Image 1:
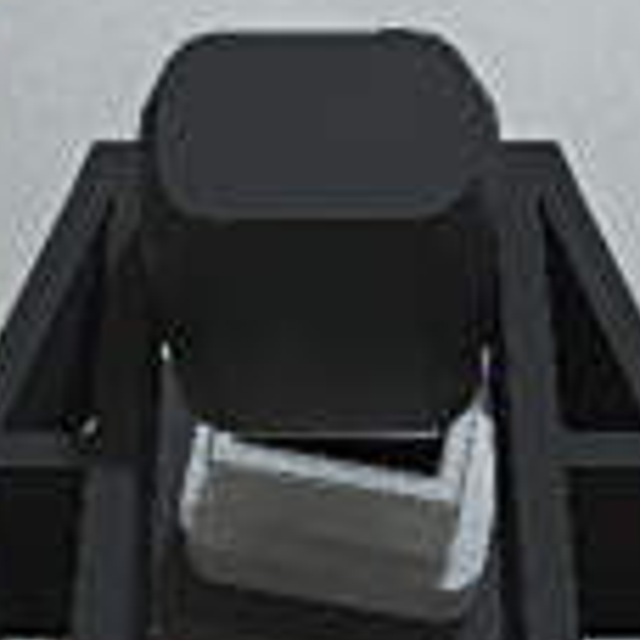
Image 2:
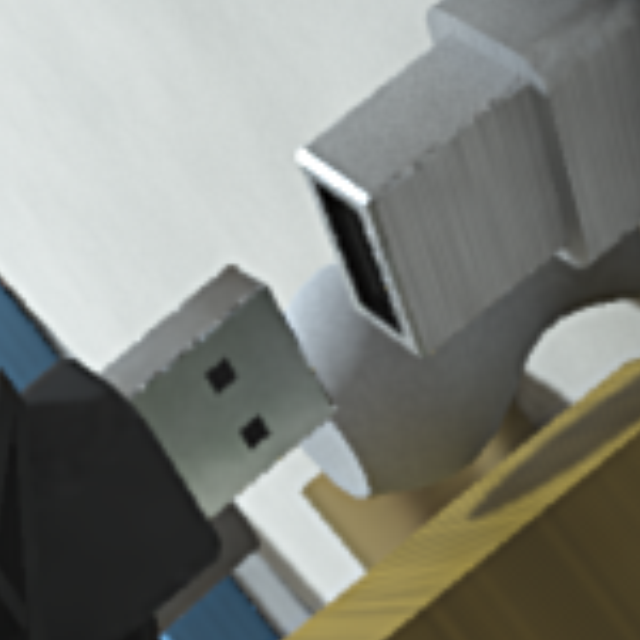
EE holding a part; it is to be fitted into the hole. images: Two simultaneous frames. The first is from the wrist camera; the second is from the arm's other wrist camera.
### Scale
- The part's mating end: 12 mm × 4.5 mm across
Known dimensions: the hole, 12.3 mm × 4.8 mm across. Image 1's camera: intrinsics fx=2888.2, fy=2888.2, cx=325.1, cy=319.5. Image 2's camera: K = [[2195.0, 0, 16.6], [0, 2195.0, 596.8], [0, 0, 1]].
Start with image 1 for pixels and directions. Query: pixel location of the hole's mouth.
[343, 422]
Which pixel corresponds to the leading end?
[334, 401]
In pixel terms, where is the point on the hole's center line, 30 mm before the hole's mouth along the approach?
[347, 255]
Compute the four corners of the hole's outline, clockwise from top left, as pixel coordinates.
[250, 366], [452, 402], [438, 479], [234, 442]
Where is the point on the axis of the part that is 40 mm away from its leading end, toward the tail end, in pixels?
[317, 155]
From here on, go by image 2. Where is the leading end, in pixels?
[285, 337]
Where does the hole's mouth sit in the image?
[359, 259]
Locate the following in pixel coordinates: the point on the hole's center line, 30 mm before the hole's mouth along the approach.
[7, 540]
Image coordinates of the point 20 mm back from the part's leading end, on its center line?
[54, 531]
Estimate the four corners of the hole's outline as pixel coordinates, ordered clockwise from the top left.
[313, 178], [358, 210], [404, 336], [360, 304]
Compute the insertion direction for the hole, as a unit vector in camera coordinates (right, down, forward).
[0.78, -0.62, 0.09]
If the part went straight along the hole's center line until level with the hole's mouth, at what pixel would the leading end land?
[370, 270]
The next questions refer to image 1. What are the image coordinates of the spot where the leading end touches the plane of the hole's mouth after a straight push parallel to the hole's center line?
[334, 436]
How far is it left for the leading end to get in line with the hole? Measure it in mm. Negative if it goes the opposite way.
-0.6
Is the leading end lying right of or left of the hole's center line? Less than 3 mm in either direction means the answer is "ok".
ok
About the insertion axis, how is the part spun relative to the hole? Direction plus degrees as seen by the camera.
CCW 10.6°
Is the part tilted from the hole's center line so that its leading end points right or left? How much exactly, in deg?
right, 1.2°
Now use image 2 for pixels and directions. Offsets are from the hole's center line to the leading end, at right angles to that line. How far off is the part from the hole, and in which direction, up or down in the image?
1.0 mm down
